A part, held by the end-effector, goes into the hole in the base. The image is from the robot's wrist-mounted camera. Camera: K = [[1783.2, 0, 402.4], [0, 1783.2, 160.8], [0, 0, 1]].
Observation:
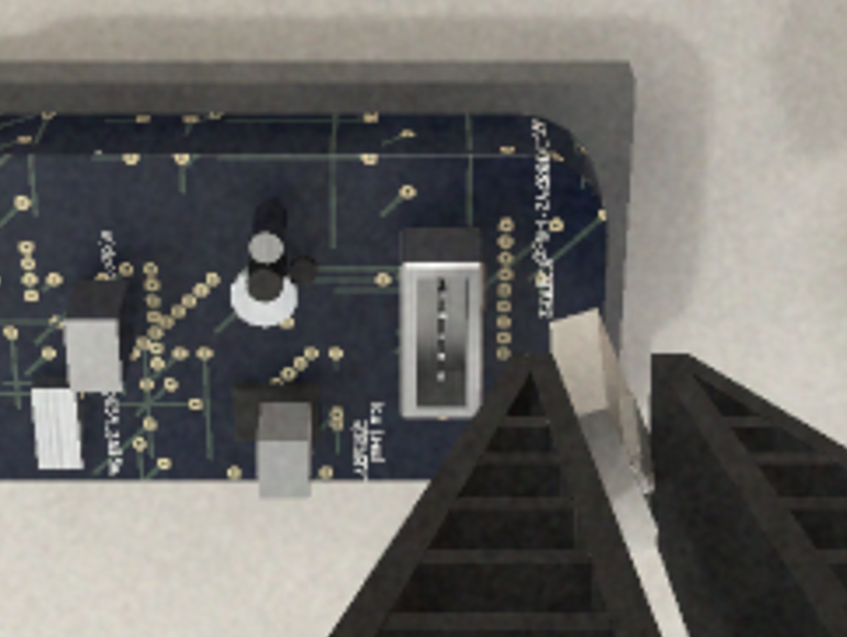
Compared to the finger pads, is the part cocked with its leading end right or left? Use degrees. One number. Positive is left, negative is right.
-3

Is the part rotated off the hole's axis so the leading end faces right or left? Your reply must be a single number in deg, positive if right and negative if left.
3

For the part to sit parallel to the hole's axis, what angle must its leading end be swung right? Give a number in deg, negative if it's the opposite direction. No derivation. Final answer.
-3

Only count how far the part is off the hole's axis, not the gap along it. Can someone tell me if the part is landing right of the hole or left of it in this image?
It's landing right of it.

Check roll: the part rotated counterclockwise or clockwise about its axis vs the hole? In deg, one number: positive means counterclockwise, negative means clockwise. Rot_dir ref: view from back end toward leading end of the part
22

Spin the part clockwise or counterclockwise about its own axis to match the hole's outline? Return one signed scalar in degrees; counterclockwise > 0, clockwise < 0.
-22

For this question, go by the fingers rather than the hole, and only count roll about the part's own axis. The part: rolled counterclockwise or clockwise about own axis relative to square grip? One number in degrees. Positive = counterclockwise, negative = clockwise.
22

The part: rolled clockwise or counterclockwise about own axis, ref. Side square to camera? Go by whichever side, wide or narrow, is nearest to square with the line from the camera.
Counterclockwise

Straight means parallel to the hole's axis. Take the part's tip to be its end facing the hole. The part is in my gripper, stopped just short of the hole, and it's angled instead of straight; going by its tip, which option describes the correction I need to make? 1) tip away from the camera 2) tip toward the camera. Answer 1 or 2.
1

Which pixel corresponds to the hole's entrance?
[442, 343]

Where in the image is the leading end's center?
[597, 373]

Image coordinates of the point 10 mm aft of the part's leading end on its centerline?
[603, 431]

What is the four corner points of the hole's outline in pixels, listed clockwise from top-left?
[417, 277], [468, 277], [466, 407], [416, 407]

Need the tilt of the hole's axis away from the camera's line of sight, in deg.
31°

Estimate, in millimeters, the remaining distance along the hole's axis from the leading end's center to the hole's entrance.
6.9 mm

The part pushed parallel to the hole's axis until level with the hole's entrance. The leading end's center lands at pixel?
[591, 339]

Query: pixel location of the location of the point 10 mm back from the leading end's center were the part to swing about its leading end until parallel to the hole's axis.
[608, 427]
